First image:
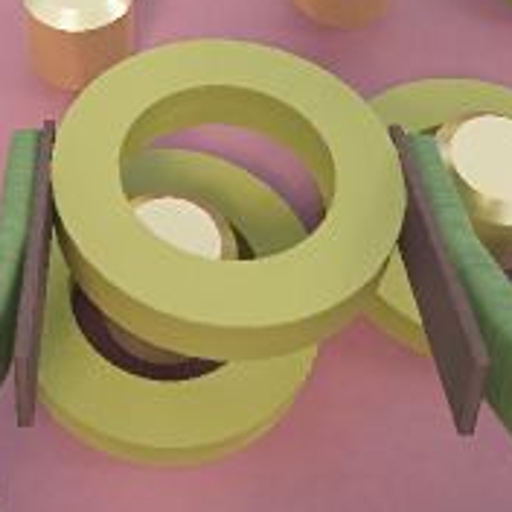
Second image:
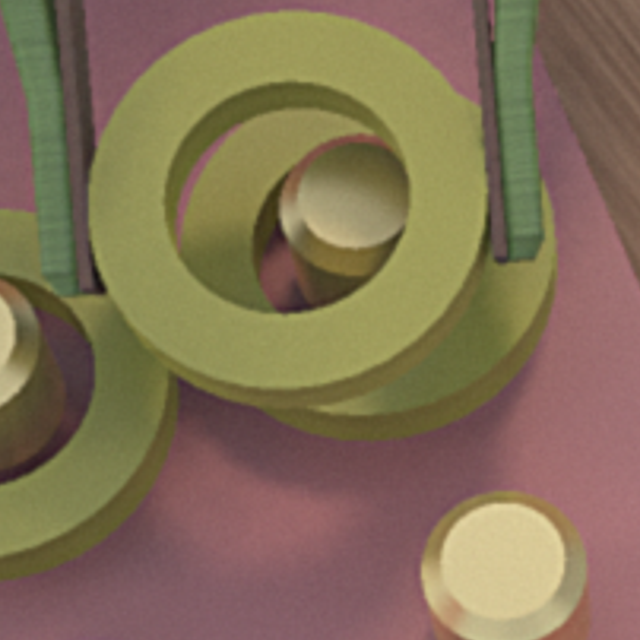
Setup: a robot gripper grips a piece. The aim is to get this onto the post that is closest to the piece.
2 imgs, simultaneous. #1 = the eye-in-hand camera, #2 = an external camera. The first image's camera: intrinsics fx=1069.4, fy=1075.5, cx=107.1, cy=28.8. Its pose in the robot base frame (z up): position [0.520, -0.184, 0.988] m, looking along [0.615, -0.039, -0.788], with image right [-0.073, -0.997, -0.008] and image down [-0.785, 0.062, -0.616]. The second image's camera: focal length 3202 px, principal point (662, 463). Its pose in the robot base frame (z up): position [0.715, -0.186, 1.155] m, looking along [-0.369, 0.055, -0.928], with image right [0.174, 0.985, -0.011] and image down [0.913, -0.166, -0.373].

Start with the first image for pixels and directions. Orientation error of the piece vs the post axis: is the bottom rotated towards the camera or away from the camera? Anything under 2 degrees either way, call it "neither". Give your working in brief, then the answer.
If it were straight, the piece would be seen about 29° from end-on
It's seen about 36° from end-on
Its rear end leans 36 - 29 = 7° away from the camera, so its bottom points towards the camera
Answer: towards
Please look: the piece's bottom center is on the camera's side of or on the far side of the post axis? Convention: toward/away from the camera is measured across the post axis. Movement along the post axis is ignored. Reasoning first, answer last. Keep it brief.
The first image: bottom at (221, 205), post at (169, 243)
The second image: bottom at (296, 221), post at (357, 194)
Let g be the gap along the axis, d the offset away from the first image's camera, and s the offset to the right in the first image
s ≈ 5.1 mm
In the first image it looks 4.6 mm out along the axis: 0.45 g + 0.89 d - 0.04 s = 4.6
In the second image it looks -1.3 mm out along the axis: 0.46 g - 0.85 d + 0.25 s = -1.3
Solving: g = 2.3 mm, d = 4.3 mm
Answer: far side
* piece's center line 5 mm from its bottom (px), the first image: (225, 177)
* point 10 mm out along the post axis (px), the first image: (173, 198)
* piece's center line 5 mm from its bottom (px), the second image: (289, 203)
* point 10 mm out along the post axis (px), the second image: (346, 146)
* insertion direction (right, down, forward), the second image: [0.01, 0.37, 0.93]
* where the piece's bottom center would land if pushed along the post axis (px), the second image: (299, 232)
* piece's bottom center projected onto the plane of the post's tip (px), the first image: (219, 215)
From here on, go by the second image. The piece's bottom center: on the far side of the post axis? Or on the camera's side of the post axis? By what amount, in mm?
camera's side, 2.5 mm
